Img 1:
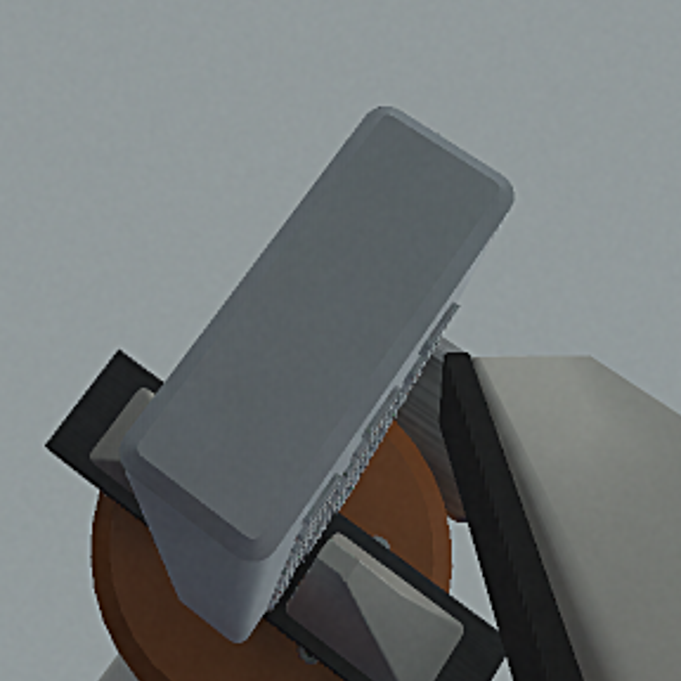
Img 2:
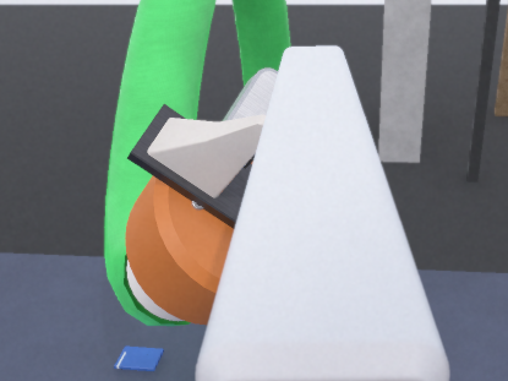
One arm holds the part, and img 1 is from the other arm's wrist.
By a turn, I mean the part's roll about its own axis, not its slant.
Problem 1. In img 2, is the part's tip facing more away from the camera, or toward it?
away

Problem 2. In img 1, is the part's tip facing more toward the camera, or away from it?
toward
